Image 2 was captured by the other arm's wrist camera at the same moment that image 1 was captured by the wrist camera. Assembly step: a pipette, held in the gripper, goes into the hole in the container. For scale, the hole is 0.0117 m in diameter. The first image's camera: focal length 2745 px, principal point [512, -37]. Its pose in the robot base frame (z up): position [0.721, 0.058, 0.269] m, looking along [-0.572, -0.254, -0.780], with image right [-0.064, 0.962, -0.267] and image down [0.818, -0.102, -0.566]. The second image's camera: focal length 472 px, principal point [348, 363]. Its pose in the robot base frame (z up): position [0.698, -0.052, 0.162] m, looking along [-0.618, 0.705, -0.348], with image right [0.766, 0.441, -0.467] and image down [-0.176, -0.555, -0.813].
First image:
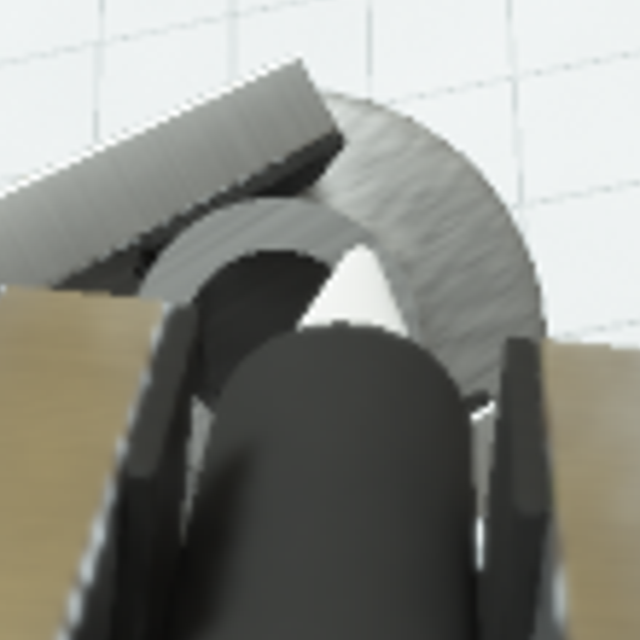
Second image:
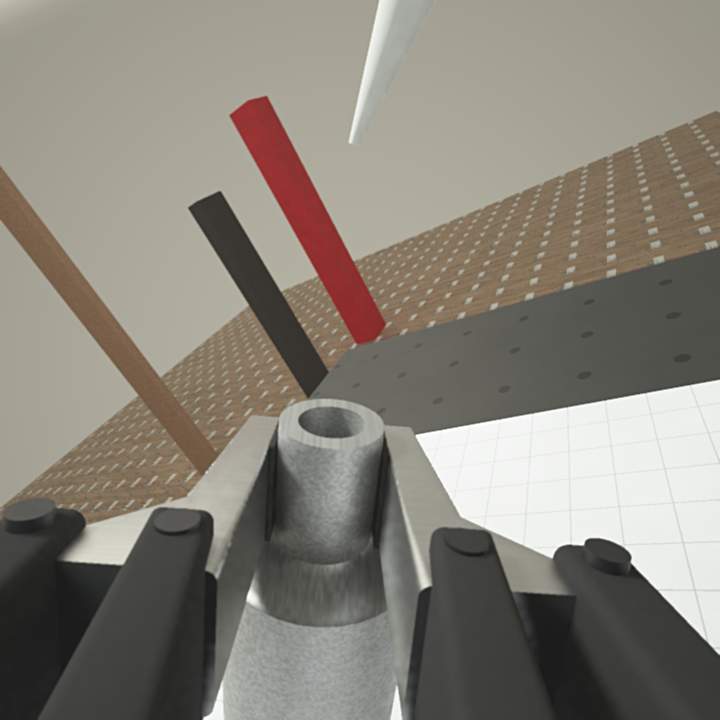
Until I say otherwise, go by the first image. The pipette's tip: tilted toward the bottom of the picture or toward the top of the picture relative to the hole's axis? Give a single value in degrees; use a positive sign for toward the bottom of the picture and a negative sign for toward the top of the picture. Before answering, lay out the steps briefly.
Tip at [360, 263]
30 mm back along its center line: [333, 522]
If it were straight, that would be at [354, 234]
The difference has a component of 288.6 px toward the bottom of the picture
At about 28.24 px/mm, that's 288.6 / 28.24 = 10.2 mm
Its tail end leans asin(10.2 / 30) = 20° that way, so its tip points toward the top of the picture
So: -20

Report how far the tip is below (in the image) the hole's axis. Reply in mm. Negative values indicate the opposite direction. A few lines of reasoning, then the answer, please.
Tip at [360, 263], hole at [275, 343]
Gap along the axis ≈ 44.1 mm
Pushed straight in, it lands at [366, 287]
Its miss has a component of 56.5 px toward the top of the picture
Scale that way ≈ 16.18 px/mm
Offset = 56.5 / 16.18 = 3.5 mm
So: -3.5

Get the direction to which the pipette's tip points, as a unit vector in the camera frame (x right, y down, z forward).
[-0.02, -0.20, 0.98]

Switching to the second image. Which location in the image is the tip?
[353, 144]

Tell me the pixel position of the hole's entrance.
[332, 421]

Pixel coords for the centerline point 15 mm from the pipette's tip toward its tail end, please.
[394, 32]

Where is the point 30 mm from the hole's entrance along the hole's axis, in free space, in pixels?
[347, 243]

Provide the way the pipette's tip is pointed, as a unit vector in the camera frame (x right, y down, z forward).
[-0.37, 0.79, 0.50]

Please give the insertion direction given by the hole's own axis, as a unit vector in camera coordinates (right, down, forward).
[-0.09, 0.93, 0.35]

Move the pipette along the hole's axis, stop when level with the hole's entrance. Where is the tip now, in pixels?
[331, 404]

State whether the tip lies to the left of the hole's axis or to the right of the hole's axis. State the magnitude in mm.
left, 0.3 mm
